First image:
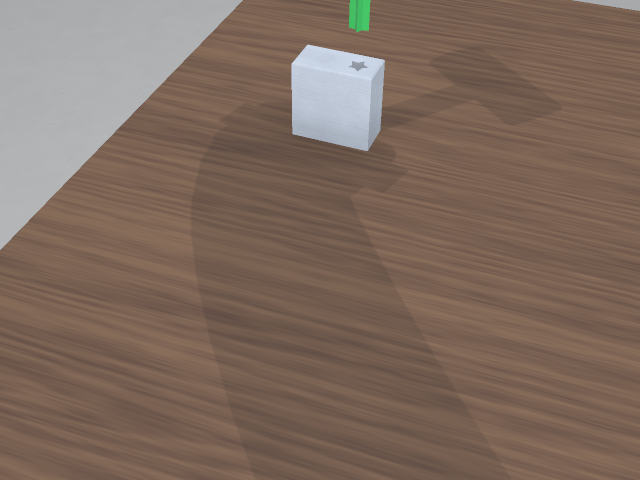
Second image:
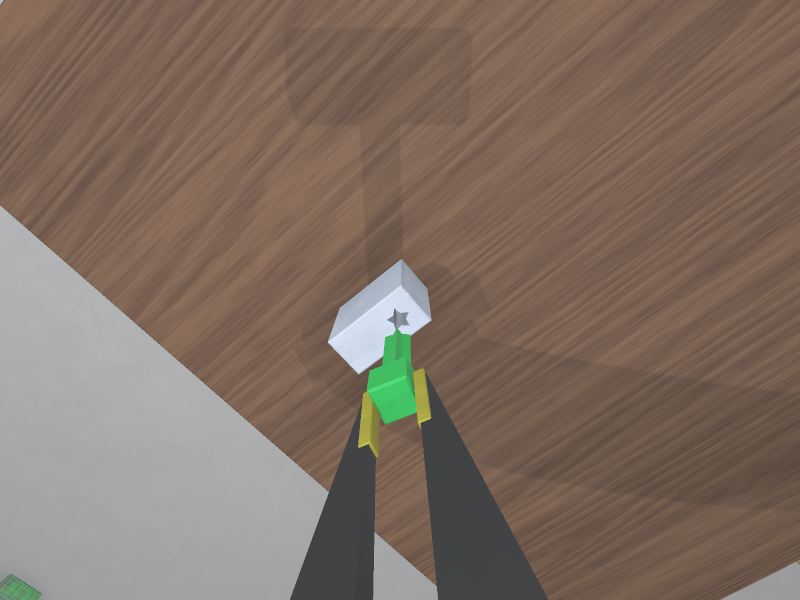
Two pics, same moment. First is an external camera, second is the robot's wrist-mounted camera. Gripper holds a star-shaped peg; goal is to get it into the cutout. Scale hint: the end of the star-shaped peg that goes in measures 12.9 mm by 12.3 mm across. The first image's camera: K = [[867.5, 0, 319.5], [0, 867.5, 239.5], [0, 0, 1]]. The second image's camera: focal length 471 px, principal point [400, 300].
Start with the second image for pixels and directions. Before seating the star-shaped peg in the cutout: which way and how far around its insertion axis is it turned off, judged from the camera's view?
clockwise 15°
